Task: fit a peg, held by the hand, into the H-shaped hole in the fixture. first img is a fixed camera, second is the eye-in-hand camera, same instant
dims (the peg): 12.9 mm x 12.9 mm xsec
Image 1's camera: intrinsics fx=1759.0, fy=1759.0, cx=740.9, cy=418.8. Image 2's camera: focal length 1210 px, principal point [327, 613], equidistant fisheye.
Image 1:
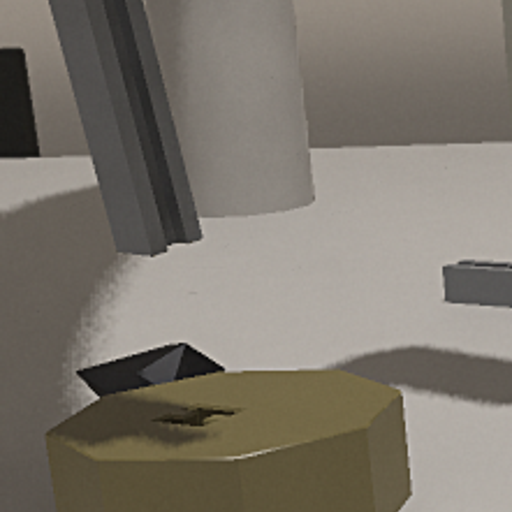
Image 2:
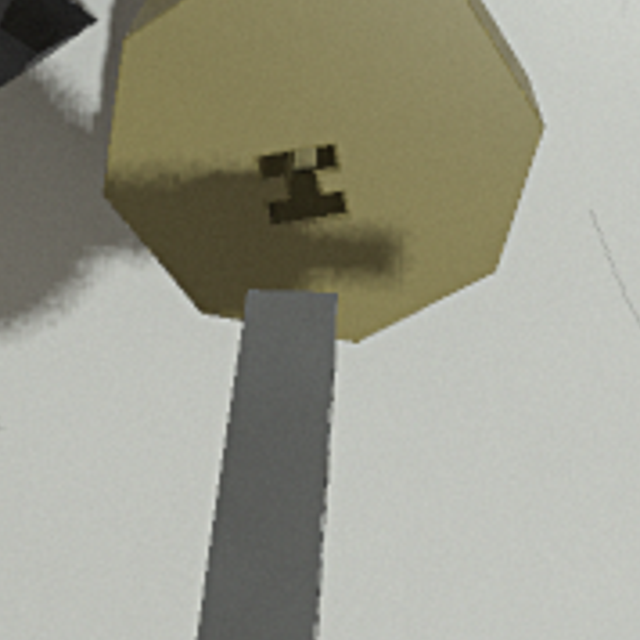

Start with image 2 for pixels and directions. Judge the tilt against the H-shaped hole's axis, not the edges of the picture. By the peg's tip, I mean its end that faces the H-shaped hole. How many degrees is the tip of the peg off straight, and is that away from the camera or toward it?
8°, toward the camera
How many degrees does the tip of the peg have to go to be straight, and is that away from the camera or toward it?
8°, away from the camera
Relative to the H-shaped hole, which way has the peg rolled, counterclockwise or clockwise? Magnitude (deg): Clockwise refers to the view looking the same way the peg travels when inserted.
11° clockwise
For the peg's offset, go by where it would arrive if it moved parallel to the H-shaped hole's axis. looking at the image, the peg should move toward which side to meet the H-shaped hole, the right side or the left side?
the left side
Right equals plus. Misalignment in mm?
0.9 mm
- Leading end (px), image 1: [160, 245]
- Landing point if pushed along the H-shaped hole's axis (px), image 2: [304, 209]
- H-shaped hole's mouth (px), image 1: [199, 414]
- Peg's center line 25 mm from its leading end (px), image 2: [280, 444]
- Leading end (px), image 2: [293, 324]
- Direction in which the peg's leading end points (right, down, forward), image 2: [0.05, -0.79, 0.61]
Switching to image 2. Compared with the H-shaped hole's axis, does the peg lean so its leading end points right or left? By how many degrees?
0°
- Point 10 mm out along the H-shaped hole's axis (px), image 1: [193, 371]
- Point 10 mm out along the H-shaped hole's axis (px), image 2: [299, 212]
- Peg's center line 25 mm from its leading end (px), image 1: [130, 130]
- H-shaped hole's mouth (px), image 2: [301, 186]
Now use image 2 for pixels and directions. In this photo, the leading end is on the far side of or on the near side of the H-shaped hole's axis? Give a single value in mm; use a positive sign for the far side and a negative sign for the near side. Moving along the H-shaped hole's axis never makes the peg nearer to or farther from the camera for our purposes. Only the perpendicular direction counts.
+4.3
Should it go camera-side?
Yes.
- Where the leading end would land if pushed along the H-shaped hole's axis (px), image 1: [183, 420]
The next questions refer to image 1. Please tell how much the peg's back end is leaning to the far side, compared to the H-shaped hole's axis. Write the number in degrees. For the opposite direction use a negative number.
-3
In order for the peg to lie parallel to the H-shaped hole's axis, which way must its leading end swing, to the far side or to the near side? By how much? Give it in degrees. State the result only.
3° to the near side
